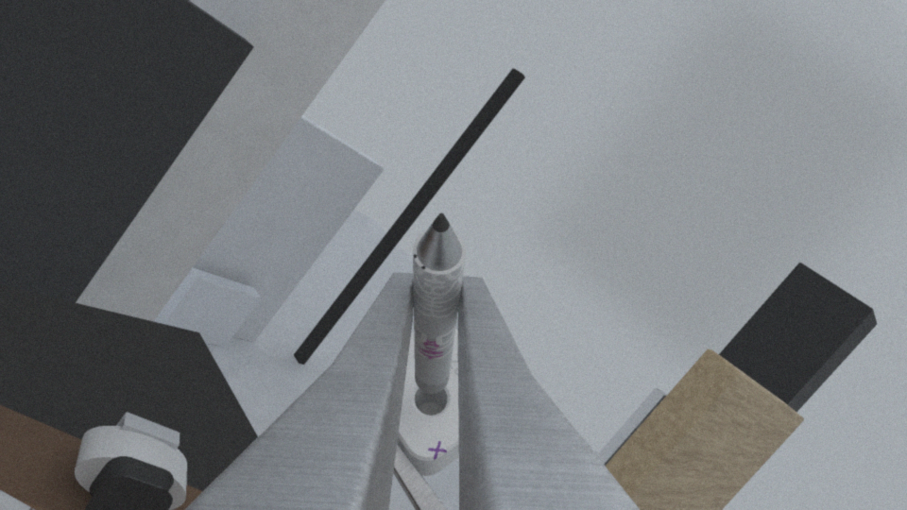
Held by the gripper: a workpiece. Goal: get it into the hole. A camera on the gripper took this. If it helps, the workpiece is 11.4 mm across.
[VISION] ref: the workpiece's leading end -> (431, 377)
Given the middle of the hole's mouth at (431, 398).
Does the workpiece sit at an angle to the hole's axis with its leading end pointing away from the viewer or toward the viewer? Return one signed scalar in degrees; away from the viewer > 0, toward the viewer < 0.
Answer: 0

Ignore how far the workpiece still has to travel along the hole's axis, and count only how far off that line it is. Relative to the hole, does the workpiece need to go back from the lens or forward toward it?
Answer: Forward toward the lens, 0.9 mm.

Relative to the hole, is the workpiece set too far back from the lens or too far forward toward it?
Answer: Too far back from the lens, 0.9 mm.

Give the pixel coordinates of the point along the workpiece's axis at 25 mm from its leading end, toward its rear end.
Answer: (433, 353)

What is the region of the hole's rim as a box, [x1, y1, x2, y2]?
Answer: [414, 381, 447, 414]

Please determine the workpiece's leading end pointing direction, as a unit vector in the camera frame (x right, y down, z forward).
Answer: [-0.05, 0.45, 0.89]

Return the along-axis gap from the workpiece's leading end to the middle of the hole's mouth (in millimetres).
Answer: 22.1 mm

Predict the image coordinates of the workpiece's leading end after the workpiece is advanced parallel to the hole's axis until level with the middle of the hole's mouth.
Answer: (430, 395)
